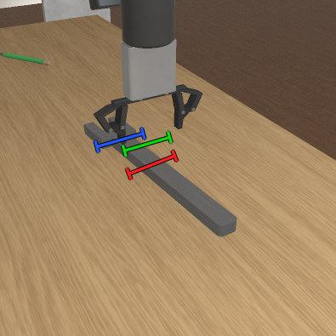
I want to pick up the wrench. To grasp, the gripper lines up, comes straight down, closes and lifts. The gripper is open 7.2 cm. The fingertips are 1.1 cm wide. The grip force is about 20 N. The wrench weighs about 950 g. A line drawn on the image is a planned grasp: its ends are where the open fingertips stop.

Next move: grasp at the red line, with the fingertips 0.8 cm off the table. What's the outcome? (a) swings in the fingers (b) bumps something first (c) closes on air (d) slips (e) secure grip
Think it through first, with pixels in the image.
Open fingertips: [128, 173] and [174, 155]
Way in: clear.
The fingers overlap it by 0.7 cm from their tips.
Width at the pads: 2.5 cm
Once gripped, the pads press on it head-on.
Weight: about 950 g
Center of mass: [148, 163], 0.7 cm horizontally from the middle of where it's gripped
The pads can hold that.
Answer: e
